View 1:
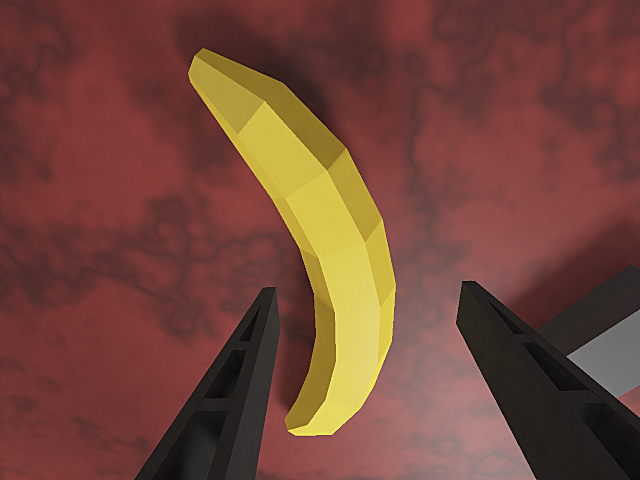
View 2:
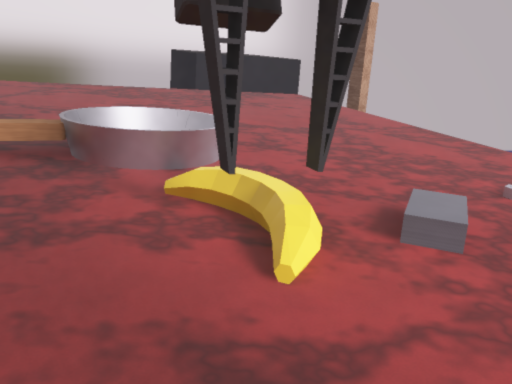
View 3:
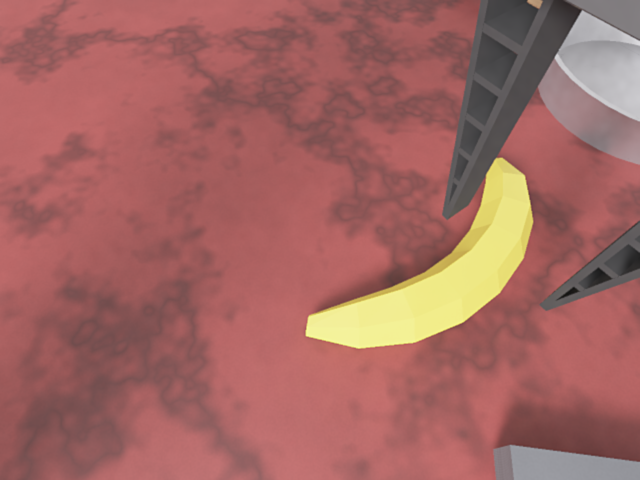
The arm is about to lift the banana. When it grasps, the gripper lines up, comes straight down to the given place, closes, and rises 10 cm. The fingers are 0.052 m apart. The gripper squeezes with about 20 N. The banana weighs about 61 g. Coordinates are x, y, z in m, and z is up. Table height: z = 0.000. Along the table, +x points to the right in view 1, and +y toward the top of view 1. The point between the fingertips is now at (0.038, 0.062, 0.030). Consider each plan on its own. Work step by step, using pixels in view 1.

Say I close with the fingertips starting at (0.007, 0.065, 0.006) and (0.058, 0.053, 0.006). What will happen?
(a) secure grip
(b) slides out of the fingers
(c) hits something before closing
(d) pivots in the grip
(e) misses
Open fingertips: (273, 259) and (414, 289)
Their height above the table: 0.006 m
Way in: clear.
The fingers overlap it by 0.018 m from their tips.
Width at the pads: 0.036 m
Once gripped, the pads press on it about 5° from head-on.
Weight: about 61 g
Center of mass: (329, 290), 0.008 m horizontally from the middle of where it's gripped
The pads can hold that.
Answer: a

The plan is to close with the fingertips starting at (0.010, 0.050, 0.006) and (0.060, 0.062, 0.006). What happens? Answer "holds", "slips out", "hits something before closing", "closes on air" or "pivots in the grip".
Open fingertips: (282, 294) and (424, 266)
Their height above the table: 0.006 m
Way in: clear.
The fingers overlap it by 0.019 m from their tips.
Width at the pads: 0.029 m
Once gripped, the pads press on it about 5° from head-on.
Weight: about 61 g
Center of mass: (329, 290), 0.008 m horizontally from the middle of where it's gripped
The pads can hold that.
Answer: holds
